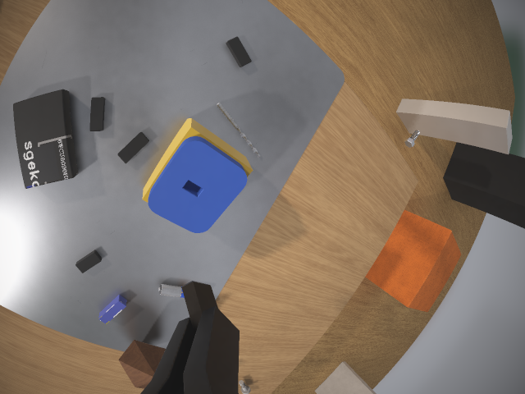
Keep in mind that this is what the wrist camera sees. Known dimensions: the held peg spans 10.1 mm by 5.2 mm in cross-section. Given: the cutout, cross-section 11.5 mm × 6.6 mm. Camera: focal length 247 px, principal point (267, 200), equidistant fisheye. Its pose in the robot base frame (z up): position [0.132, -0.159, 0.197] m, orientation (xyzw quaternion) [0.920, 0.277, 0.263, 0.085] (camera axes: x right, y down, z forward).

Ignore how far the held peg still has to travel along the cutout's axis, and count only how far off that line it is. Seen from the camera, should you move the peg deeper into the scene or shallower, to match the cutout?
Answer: Deeper

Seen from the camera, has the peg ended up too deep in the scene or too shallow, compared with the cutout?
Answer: Too shallow

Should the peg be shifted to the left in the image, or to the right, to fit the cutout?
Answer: It should be shifted to the right.

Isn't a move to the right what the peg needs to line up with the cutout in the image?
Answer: Yes

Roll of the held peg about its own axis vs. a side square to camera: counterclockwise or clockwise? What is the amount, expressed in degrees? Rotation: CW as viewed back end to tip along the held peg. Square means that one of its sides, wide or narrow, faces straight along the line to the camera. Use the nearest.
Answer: 35° counterclockwise

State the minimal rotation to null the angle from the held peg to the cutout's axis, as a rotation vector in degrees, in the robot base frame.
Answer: [-10, -19, -5]

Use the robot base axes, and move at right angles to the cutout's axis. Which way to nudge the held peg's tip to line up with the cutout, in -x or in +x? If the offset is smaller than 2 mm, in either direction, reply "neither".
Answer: +x

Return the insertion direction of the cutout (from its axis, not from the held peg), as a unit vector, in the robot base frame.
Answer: [0.00, 0.27, -0.96]

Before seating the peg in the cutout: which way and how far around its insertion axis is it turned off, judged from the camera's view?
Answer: clockwise 16°

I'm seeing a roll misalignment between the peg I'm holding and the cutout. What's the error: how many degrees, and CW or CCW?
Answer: 16° CW

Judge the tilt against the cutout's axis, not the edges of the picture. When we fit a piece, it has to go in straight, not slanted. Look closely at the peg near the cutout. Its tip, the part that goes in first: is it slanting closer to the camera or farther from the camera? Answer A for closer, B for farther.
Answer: A

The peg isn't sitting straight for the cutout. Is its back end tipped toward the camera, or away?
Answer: Away

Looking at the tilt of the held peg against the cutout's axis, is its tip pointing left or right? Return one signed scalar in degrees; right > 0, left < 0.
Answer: -10

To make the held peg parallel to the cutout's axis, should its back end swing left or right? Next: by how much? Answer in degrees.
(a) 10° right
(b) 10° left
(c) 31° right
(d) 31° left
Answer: b

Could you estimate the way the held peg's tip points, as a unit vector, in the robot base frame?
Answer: [-0.33, 0.42, -0.84]
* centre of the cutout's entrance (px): (193, 188)
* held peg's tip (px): (196, 284)
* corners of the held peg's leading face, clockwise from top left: (184, 285), (192, 280), (207, 284), (199, 288)
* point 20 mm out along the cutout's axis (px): (193, 205)
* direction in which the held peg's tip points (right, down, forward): [-0.37, -0.76, 0.54]
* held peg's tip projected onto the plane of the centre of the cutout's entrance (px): (191, 177)
